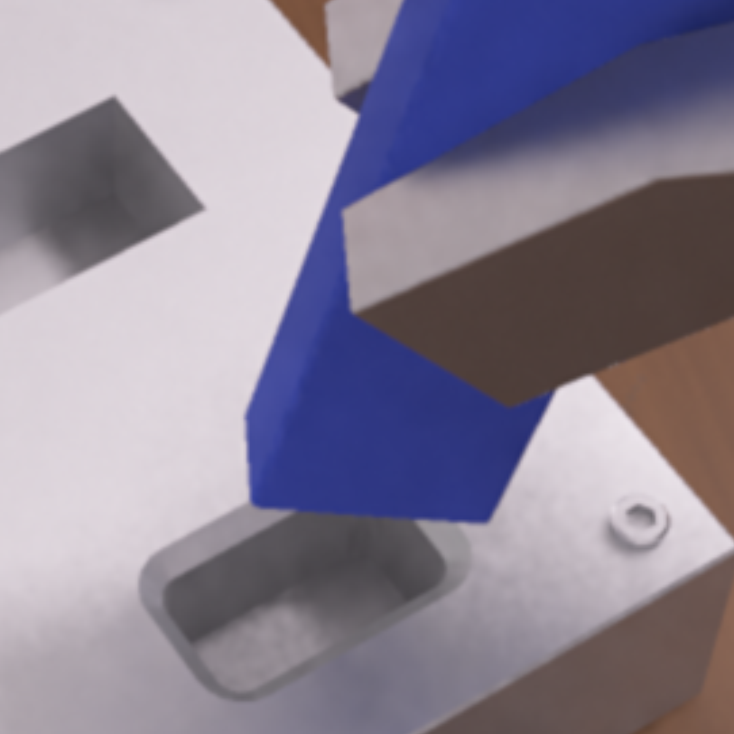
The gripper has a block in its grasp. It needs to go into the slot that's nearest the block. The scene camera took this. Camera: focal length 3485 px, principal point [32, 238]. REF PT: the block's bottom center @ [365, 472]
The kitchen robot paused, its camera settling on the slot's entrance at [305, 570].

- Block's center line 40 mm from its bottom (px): [516, 129]
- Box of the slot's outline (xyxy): [151, 456, 459, 689]
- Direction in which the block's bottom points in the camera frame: [-0.16, 0.58, 0.80]
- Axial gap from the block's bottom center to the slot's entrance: 13.2 mm
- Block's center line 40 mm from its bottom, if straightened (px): [405, 125]
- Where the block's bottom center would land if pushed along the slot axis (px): [354, 567]
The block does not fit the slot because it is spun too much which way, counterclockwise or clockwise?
clockwise
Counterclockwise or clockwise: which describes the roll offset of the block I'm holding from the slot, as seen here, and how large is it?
Clockwise, 31°.
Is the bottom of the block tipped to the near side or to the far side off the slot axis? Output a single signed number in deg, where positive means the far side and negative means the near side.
-1
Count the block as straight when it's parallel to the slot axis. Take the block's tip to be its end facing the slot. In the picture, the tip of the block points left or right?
left
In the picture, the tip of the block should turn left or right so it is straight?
right
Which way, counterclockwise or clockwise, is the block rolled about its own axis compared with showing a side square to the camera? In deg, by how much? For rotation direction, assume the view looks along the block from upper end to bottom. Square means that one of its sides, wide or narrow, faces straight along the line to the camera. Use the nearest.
Counterclockwise, 24°
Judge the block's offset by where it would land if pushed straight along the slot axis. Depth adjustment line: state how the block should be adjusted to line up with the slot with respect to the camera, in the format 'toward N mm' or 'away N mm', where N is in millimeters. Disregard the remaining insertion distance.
toward 0.7 mm
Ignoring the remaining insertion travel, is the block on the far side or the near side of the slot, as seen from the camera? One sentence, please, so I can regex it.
It is on the far side.
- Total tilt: 10°
